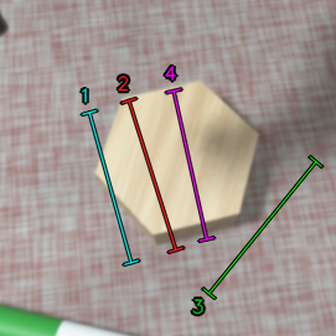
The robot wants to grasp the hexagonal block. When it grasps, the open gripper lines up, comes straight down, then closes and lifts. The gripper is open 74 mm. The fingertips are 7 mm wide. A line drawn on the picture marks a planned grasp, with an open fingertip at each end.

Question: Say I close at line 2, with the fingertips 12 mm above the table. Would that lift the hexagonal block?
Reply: Yes
